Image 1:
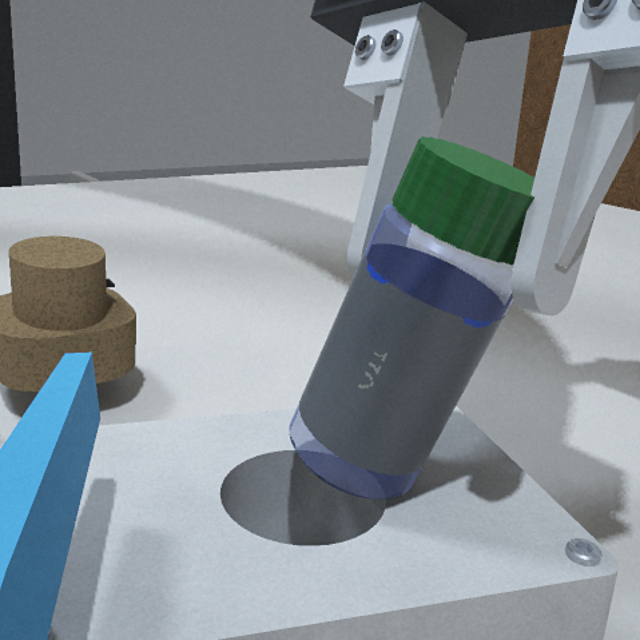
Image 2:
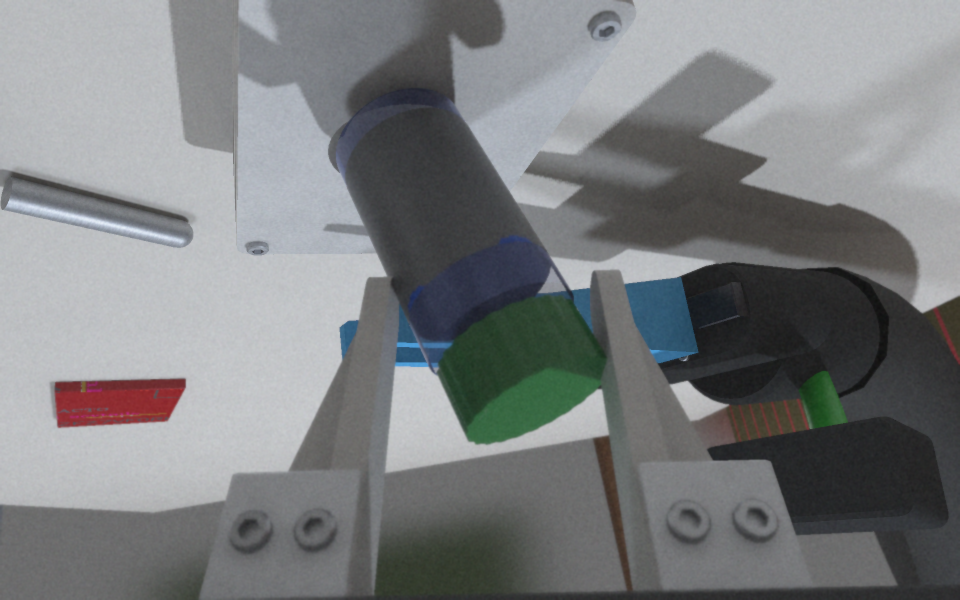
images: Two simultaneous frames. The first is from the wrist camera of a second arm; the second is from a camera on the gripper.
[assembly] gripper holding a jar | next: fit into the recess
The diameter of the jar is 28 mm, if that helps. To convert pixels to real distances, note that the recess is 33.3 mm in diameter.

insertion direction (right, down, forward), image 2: [-0.17, -0.93, 0.33]
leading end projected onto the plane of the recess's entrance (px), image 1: [347, 476]
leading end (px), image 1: [348, 456]
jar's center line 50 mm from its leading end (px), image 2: [498, 326]
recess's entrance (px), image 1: [302, 492]
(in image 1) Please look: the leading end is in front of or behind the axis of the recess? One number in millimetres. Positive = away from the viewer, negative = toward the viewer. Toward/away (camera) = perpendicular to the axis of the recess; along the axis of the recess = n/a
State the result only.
7.5
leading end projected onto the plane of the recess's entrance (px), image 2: [394, 120]
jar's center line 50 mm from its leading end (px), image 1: [451, 246]
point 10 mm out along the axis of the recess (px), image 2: [406, 187]
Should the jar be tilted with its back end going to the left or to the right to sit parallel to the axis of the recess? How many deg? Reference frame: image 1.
left, 18°
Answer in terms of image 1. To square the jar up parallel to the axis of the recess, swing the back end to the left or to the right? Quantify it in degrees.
left, 18°
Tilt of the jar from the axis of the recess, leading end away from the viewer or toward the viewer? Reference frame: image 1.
away
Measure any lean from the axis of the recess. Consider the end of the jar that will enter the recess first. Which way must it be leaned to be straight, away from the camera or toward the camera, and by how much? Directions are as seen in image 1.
Toward the camera, 5°
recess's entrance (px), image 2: [401, 150]
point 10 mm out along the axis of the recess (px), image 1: [305, 448]
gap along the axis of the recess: 4.6 mm
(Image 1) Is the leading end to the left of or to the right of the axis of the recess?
right
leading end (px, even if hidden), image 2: [397, 138]
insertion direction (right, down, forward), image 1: [-0.04, 0.95, 0.29]
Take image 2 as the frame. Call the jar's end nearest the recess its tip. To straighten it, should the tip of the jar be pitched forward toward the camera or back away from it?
The tip should be pitched forward toward the camera.
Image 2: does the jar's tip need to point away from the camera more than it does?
no
